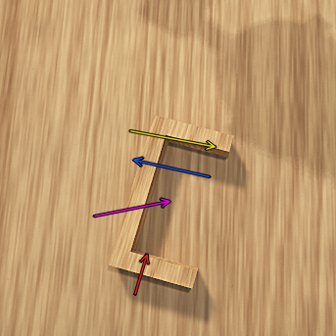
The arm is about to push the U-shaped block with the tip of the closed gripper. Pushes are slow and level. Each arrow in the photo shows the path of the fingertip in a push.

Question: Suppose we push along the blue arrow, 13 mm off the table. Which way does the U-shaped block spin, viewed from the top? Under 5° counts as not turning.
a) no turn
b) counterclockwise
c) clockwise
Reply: b
